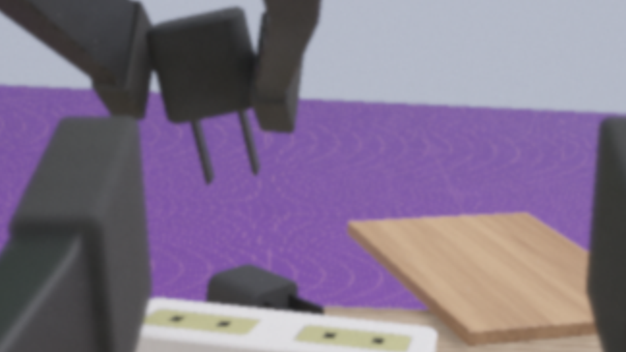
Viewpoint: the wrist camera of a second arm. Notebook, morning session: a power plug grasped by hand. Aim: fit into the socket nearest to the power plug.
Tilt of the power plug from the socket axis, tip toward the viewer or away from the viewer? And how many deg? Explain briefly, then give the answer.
If it were straight, the power plug would be seen about 85° from end-on
It's seen about 76° from end-on
Its tail end leans 85 - 76 = 9° toward the viewer, so its tip points away from the viewer
=> away, 9°
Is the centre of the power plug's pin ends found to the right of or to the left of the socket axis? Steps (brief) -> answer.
Tip at (233, 177), socket at (200, 321)
Gap along the axis ≈ 38.2 mm
Pushed straight in, it lands at (221, 321)
Its miss has a component of 21.5 px to the right
Scale that way ≈ 3.81 px/mm
Offset = 21.5 / 3.81 = 5.6 mm
=> right
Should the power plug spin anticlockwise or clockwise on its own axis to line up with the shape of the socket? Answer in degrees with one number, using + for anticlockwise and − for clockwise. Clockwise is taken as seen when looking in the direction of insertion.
-3
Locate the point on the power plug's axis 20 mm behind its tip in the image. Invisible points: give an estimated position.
(215, 105)
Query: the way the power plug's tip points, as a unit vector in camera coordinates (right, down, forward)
[0.21, 0.96, 0.20]
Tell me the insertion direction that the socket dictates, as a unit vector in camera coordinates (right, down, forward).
[-0.09, 1.00, 0.01]
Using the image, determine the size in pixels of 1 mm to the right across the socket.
3.8
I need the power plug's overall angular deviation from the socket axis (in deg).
21°
